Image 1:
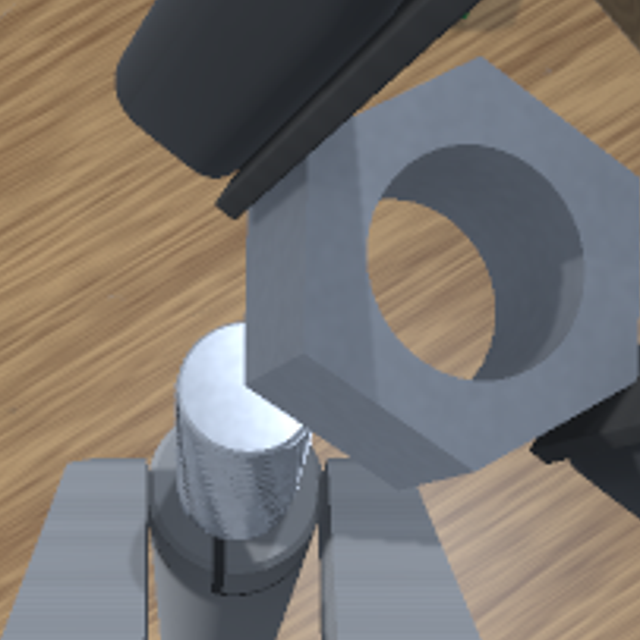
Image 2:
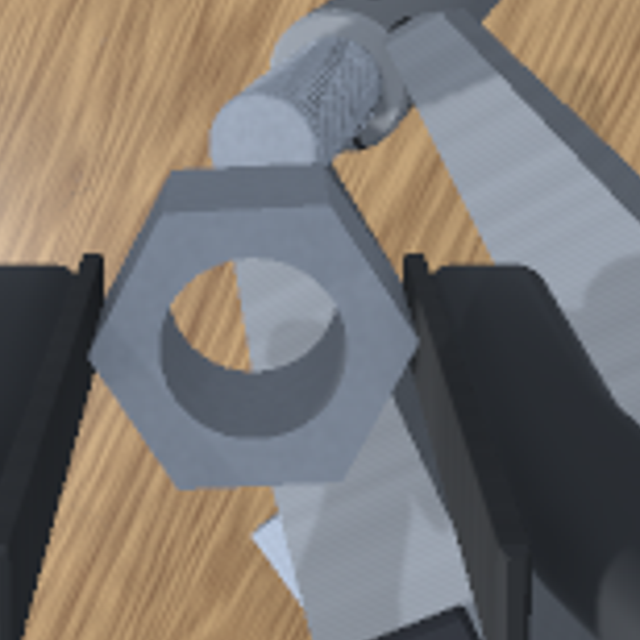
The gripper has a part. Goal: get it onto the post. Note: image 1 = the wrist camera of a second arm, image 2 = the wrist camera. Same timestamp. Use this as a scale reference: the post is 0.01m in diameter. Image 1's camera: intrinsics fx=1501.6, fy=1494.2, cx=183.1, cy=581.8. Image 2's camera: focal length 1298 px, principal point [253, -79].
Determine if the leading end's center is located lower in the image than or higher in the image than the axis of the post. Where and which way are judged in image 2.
lower
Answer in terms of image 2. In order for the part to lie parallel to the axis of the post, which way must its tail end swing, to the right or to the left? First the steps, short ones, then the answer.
Leading end at [253, 290]
10 mm back along its center line: [253, 361]
If it were straight, that would be at [195, 359]
The difference has a component of 54.9 px to the right
At about 17.44 px/mm, that's 54.9 / 17.44 = 3.1 mm
Its tail end leans asin(3.1 / 10) = 18° that way, so its leading end points to the left
So: left
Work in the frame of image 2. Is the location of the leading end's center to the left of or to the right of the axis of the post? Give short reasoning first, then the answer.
Leading end at [253, 290], post at [262, 149]
Gap along the axis ≈ 26.3 mm
Pushed straight on, it lands at [355, 168]
Its miss has a component of 93.8 px to the right
Scale that way ≈ 11.77 px/mm
Offset = 93.8 / 11.77 = 8.0 mm
So: right
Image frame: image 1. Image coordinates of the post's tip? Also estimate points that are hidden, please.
[248, 386]
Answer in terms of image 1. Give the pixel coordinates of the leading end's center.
[398, 304]
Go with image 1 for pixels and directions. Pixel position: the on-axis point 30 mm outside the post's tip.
[275, 175]
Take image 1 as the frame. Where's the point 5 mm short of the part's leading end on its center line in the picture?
[443, 281]
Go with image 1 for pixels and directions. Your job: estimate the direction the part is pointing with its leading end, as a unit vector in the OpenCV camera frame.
[-0.27, 0.04, 0.96]
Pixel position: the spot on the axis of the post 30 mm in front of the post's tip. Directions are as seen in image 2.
[111, 283]
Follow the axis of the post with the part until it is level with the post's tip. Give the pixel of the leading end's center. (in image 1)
[343, 458]
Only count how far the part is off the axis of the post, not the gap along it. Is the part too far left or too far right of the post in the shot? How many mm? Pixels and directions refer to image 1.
Right, 7.2 mm
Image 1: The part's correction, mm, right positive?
-7.2 mm
